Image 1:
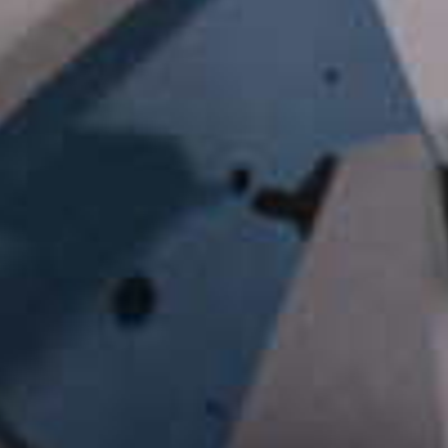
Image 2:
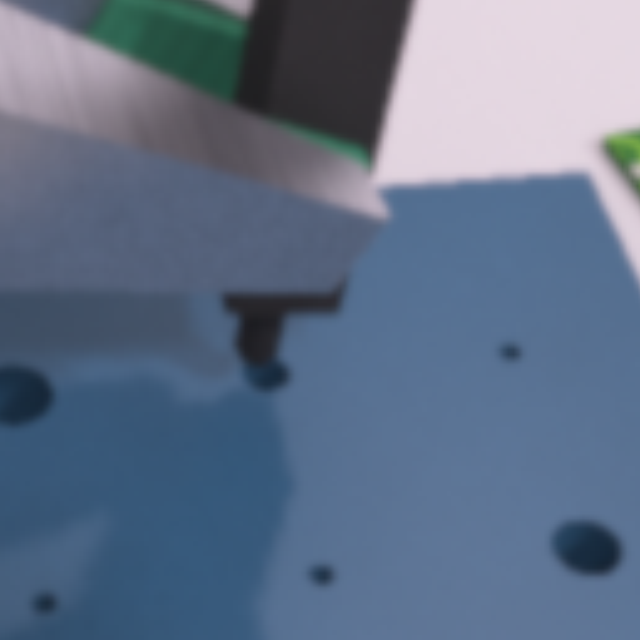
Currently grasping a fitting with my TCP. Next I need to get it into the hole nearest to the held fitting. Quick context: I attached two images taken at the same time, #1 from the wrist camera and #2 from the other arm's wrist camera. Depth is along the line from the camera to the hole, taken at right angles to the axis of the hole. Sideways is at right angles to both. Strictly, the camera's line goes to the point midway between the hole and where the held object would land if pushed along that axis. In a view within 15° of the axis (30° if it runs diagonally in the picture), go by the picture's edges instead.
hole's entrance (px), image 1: (240, 182)
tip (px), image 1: (258, 201)
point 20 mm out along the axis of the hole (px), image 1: (356, 209)
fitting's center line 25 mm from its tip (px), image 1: (415, 220)
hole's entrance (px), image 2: (265, 373)
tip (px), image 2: (254, 355)
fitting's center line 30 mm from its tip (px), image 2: (308, 103)
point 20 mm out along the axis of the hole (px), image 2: (284, 220)
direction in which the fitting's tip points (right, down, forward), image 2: [-0.13, 0.78, 0.61]
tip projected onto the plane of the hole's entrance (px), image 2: (251, 383)
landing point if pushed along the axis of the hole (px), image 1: (237, 195)
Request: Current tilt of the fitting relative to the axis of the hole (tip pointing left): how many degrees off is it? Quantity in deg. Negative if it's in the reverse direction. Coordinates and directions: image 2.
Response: 4
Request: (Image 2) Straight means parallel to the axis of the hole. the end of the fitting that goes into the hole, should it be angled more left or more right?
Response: right
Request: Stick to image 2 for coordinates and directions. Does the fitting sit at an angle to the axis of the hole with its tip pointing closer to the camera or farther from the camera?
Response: closer
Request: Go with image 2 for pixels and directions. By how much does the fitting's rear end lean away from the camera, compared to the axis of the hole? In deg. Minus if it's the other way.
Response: 3
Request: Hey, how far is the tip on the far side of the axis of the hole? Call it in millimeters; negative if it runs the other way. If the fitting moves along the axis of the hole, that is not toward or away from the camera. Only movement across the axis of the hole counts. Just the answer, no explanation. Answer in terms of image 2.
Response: -1.6
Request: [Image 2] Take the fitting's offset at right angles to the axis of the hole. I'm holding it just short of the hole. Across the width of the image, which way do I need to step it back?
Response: To the right.
